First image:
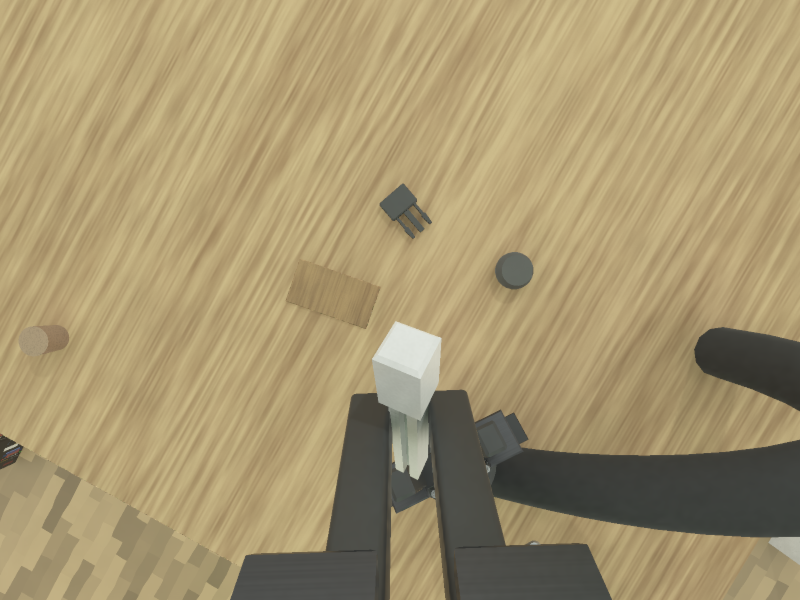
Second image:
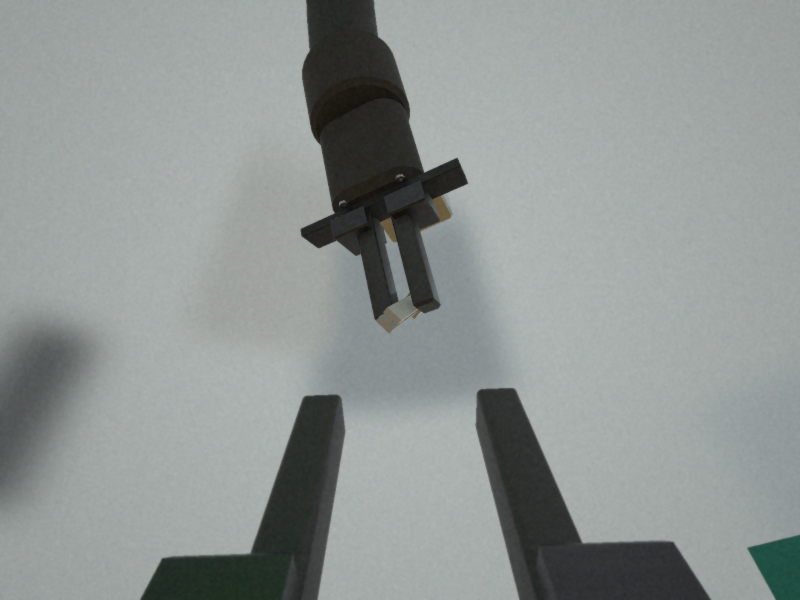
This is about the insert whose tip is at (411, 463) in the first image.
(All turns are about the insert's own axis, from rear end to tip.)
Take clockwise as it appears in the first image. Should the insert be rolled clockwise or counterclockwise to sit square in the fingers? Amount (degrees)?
counterclockwise, 28 degrees
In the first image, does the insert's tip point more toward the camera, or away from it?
away
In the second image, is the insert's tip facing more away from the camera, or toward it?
toward
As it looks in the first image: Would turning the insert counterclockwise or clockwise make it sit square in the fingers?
counterclockwise
